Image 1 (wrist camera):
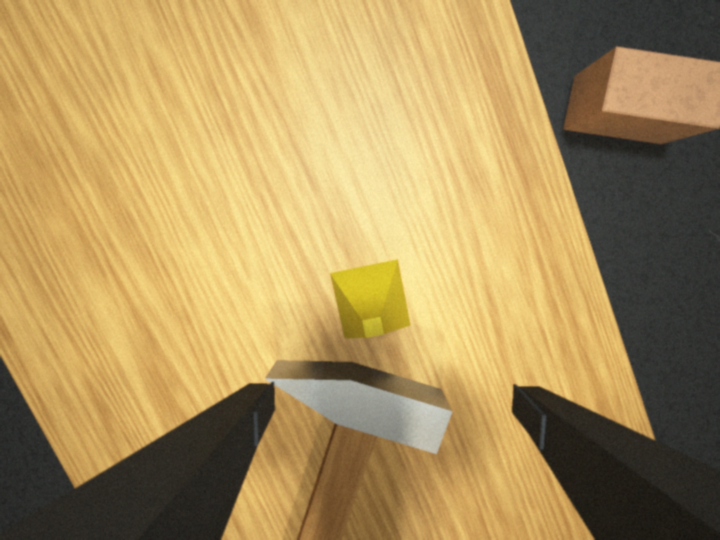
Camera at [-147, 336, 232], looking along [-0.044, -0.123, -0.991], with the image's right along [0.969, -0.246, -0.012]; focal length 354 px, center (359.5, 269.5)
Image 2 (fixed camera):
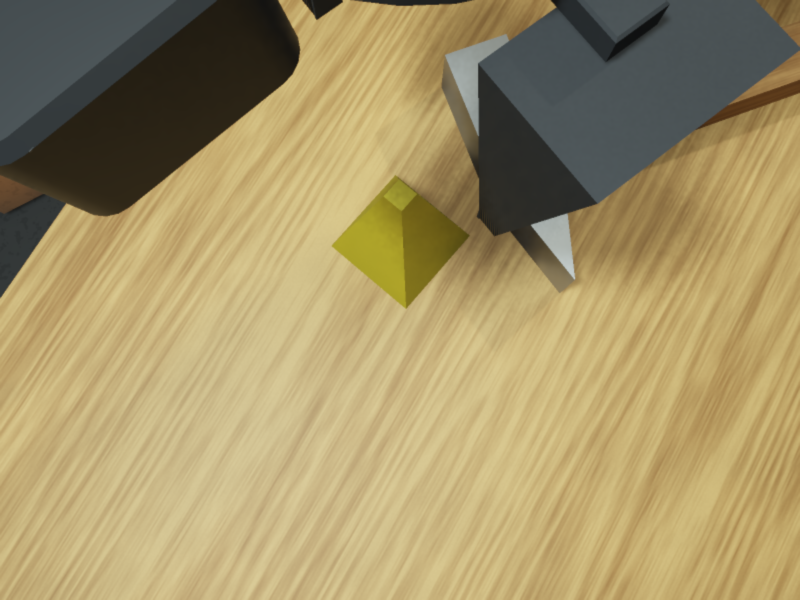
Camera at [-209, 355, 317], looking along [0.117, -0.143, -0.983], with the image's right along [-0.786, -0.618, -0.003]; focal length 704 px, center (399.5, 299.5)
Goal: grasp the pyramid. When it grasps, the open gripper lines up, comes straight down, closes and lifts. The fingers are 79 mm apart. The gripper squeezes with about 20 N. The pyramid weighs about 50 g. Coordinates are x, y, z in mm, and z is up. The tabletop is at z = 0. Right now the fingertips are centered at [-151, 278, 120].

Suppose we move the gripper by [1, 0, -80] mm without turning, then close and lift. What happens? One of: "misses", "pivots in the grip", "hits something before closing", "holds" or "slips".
holds

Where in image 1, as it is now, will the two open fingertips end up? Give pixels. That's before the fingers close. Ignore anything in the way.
[313, 325] and [455, 326]

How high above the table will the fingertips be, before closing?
40 mm

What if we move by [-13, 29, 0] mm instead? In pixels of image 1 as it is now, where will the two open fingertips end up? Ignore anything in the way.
[212, 322] and [455, 324]

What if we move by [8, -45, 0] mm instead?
[332, 509] and [559, 513]
